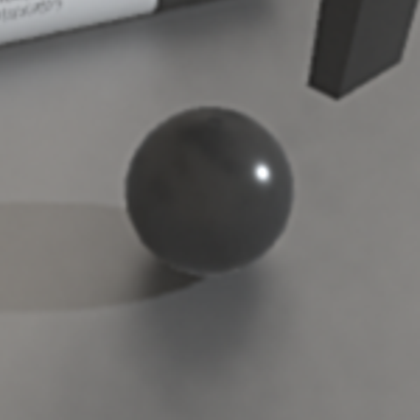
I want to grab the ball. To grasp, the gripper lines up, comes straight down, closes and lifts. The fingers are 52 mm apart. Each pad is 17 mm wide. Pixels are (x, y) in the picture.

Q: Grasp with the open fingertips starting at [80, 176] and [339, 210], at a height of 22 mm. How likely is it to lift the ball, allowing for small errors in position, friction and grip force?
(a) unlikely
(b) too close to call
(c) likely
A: b
